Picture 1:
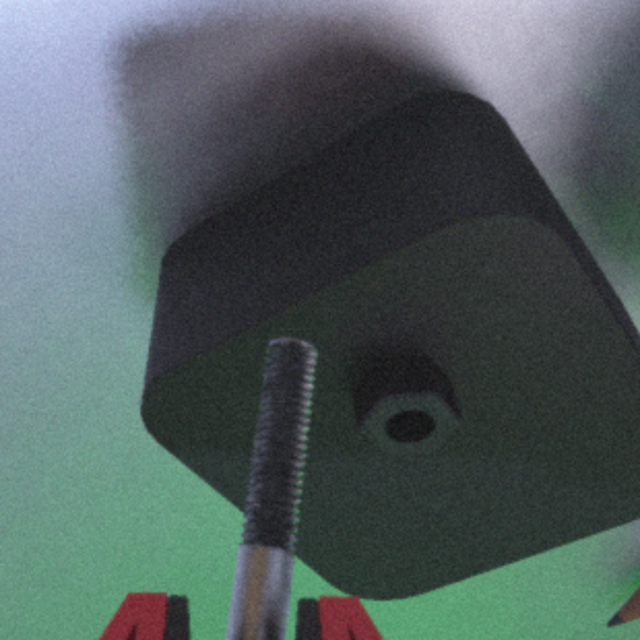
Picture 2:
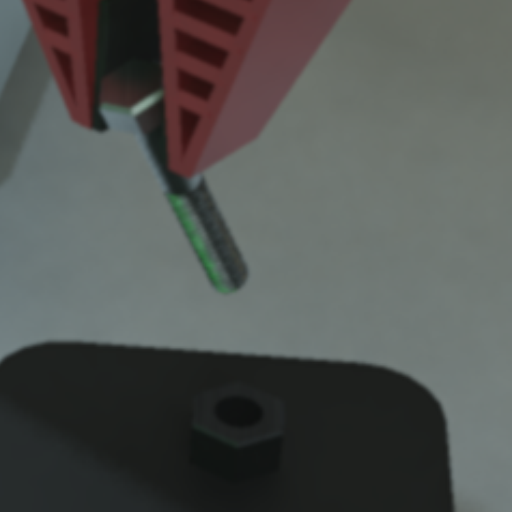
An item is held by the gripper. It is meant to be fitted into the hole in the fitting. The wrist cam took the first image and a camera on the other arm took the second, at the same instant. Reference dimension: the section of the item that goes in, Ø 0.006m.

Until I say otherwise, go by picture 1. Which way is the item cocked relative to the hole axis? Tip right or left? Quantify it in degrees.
12 degrees right

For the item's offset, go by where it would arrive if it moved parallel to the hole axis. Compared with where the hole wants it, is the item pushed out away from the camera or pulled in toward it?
Pulled in

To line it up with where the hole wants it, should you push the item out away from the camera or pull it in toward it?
Push out

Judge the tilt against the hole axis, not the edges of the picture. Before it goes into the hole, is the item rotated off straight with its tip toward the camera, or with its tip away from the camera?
It's rotated with its tip toward the camera.

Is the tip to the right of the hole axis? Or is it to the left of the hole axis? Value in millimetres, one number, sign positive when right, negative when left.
-13.0

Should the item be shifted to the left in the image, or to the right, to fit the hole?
It should be shifted to the right.

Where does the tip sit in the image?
[292, 346]

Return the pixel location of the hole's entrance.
[409, 426]

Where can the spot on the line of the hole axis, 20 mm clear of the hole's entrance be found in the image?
[437, 567]

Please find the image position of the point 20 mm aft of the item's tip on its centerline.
[269, 527]

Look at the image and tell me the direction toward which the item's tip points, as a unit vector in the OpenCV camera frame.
[0.16, -0.85, 0.50]

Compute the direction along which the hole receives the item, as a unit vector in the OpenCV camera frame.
[0.03, -0.58, 0.82]

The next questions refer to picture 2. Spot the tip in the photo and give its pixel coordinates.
[230, 278]

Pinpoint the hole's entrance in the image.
[238, 411]

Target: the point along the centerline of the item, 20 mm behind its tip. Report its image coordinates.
[186, 191]

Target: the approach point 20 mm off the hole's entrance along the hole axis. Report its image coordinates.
[249, 294]

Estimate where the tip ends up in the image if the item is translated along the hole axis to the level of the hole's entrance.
[228, 301]

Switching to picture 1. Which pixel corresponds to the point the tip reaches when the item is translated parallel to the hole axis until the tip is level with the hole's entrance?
[291, 322]
